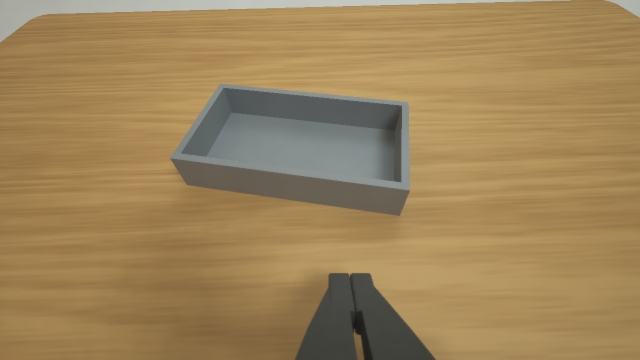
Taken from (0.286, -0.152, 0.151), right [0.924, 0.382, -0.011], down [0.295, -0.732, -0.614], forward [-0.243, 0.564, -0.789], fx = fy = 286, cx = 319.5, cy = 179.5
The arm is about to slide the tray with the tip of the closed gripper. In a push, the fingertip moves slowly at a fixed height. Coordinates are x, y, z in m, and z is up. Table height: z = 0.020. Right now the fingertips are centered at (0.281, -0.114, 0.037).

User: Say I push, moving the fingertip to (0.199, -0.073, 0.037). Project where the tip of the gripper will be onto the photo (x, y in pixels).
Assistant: (229, 155)

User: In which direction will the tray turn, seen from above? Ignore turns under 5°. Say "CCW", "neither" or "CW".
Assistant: CW

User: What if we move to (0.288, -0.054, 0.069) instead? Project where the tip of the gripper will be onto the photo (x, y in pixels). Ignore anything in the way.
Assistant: (416, 129)
